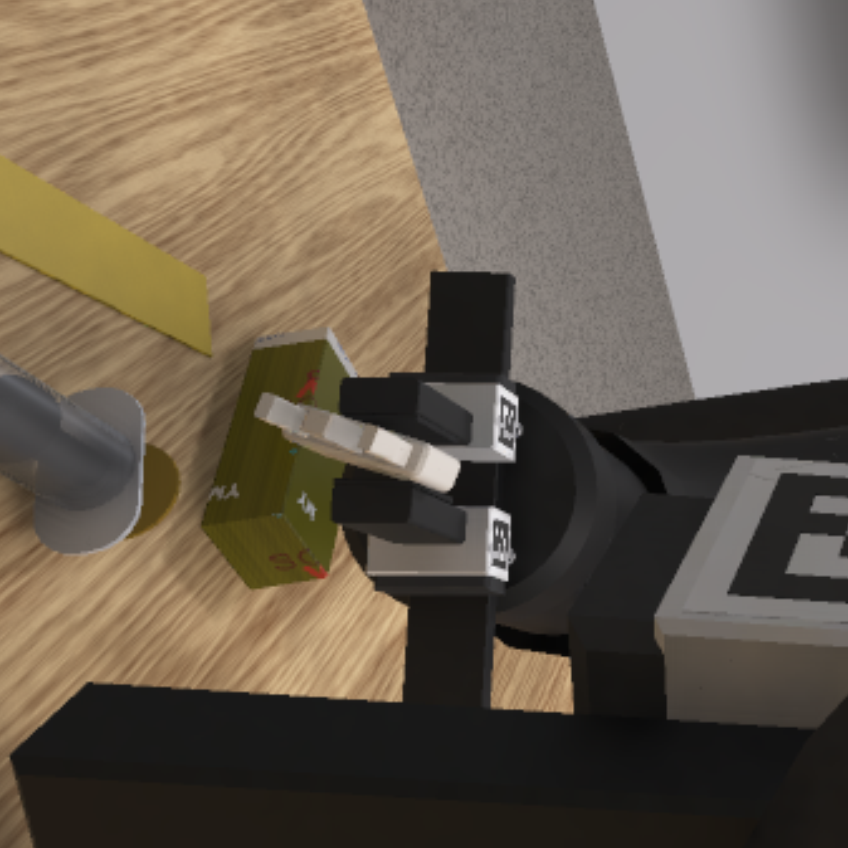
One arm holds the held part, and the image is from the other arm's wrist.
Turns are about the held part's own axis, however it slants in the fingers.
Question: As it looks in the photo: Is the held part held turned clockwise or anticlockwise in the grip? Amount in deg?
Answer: Clockwise, 17.3°

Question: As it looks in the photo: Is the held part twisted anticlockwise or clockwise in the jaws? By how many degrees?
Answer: Clockwise, 17.3°
